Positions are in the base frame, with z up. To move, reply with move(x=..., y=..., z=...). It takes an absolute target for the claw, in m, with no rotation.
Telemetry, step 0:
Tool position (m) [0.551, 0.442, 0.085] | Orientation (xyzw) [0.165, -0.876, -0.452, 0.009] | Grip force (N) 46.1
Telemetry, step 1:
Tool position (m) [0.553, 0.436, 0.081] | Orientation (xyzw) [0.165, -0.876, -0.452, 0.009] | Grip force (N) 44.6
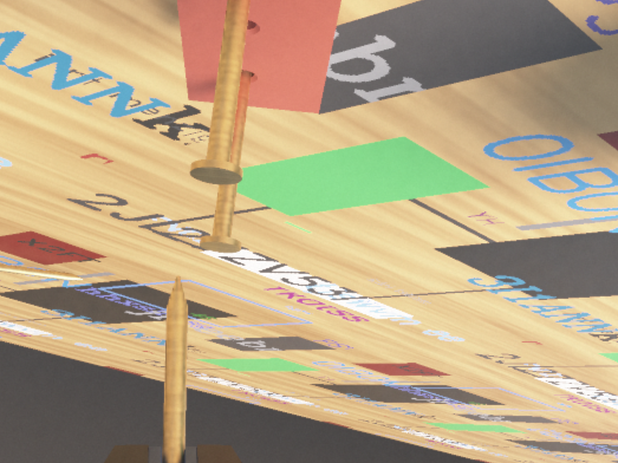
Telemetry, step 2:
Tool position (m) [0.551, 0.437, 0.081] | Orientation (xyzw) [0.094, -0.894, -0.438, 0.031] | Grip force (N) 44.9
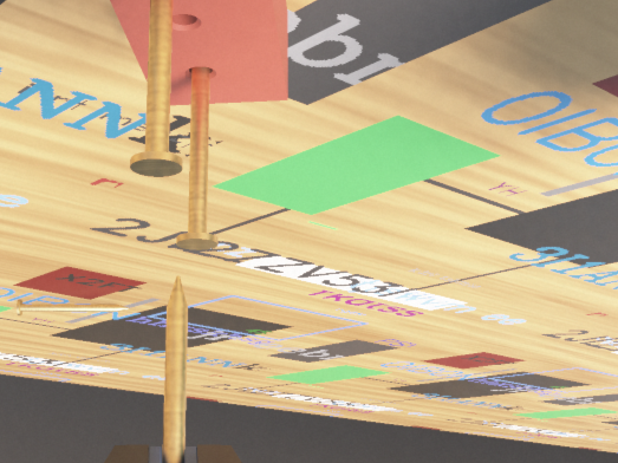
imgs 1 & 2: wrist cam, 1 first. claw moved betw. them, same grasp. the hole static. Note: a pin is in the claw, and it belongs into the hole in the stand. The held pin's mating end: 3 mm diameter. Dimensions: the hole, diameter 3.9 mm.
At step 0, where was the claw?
[0.551, 0.442, 0.085]
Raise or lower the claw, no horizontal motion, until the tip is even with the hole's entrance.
move(x=0.551, y=0.437, z=0.043)
